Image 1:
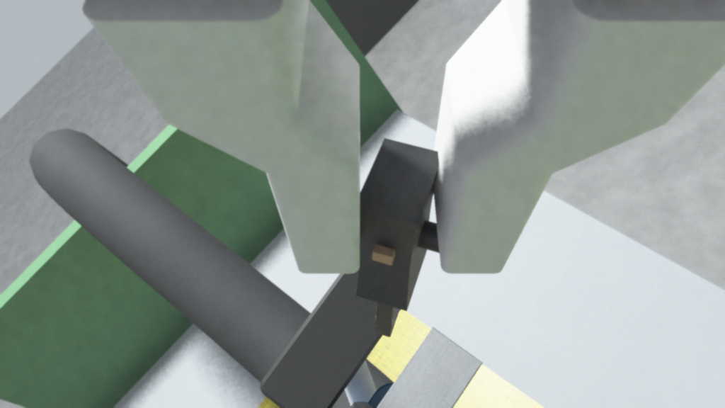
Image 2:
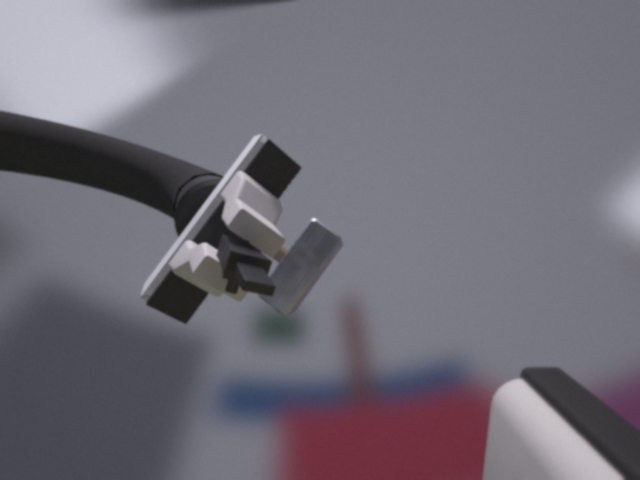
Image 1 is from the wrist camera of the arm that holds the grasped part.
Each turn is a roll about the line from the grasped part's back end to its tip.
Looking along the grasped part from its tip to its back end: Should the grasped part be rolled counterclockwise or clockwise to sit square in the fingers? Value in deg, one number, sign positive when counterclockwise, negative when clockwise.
-19.2

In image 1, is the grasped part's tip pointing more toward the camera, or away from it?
away

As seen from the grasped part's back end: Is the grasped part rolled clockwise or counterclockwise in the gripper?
clockwise

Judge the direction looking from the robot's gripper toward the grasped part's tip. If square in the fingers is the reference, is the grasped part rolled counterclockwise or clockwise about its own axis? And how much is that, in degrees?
clockwise, 19.2°
